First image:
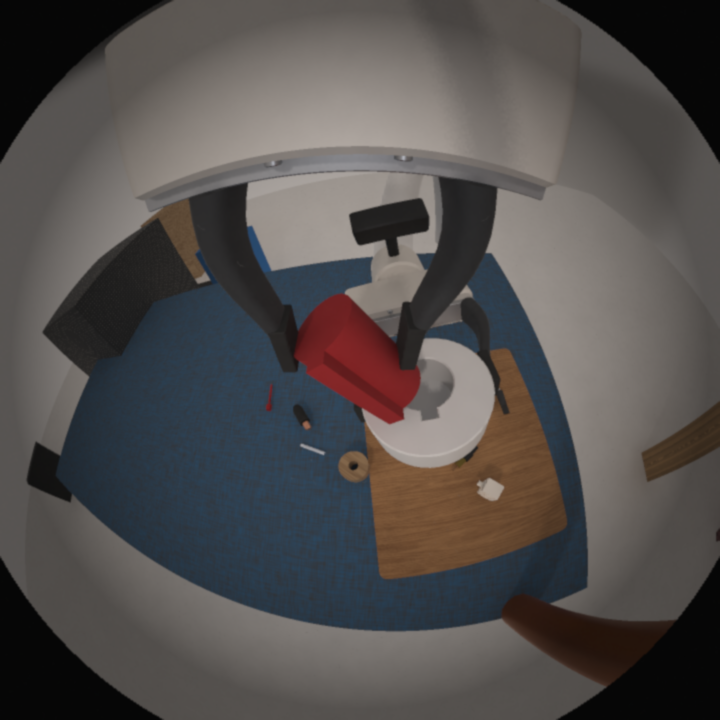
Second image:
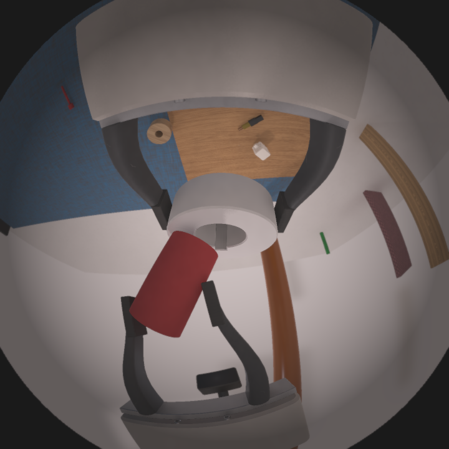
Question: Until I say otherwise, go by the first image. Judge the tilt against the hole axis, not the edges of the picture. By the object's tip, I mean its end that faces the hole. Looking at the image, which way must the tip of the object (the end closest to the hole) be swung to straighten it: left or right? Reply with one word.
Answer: left
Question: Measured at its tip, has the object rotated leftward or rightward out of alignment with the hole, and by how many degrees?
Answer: Rightward, 21°
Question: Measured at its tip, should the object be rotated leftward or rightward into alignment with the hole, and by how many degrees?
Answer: Leftward, 21°
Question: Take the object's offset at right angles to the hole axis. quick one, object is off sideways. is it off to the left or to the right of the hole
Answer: to the left
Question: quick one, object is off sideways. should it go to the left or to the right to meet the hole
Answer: to the right
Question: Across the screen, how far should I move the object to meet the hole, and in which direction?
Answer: 20 mm to the right
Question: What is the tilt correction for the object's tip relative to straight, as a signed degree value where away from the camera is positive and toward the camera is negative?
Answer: +3°
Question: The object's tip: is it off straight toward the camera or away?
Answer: Toward, by 3°.
